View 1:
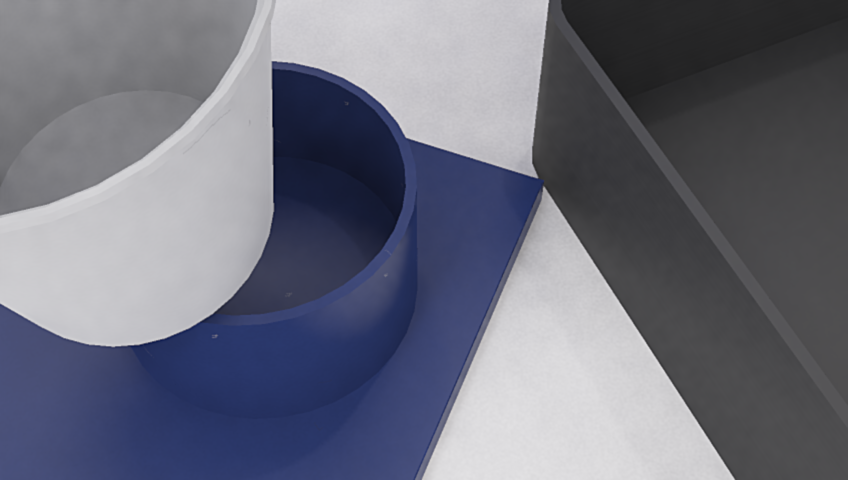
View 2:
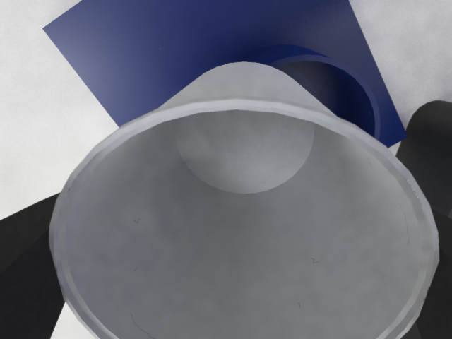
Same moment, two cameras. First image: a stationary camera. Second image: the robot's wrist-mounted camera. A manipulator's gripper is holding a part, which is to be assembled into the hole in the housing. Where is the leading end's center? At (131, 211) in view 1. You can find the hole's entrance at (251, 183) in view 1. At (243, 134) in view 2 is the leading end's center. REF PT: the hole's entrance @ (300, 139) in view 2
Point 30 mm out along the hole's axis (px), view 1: (232, 79)
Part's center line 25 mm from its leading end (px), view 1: (93, 145)
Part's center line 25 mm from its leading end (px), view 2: (242, 166)
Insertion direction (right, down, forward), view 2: [-0.09, -0.39, 0.92]
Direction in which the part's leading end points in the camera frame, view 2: [0.06, -0.48, 0.87]
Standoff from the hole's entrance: 4.9 mm
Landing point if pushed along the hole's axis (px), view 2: (242, 130)
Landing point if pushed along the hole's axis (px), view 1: (135, 226)

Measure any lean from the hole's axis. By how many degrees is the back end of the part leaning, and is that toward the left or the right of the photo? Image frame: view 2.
8°, toward the left.

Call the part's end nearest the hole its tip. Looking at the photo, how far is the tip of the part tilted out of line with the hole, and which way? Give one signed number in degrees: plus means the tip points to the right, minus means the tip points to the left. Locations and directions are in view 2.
8°

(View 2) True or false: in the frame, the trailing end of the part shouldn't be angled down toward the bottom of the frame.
True

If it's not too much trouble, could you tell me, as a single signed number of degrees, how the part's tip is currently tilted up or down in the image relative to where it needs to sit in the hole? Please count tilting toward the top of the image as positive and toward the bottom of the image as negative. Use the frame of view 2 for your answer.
+6°

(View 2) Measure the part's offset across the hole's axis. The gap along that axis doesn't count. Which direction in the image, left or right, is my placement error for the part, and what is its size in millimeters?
Left, 23.1 mm

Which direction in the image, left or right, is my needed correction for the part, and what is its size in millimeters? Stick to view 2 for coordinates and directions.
Right, 23.1 mm

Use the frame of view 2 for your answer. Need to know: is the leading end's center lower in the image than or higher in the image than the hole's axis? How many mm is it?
4.4 mm higher

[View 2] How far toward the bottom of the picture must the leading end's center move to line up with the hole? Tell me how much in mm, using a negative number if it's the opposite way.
4.4

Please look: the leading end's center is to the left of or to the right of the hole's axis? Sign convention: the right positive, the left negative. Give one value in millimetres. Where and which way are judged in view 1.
-23.2

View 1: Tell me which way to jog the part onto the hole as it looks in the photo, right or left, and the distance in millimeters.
Right, 23.2 millimeters
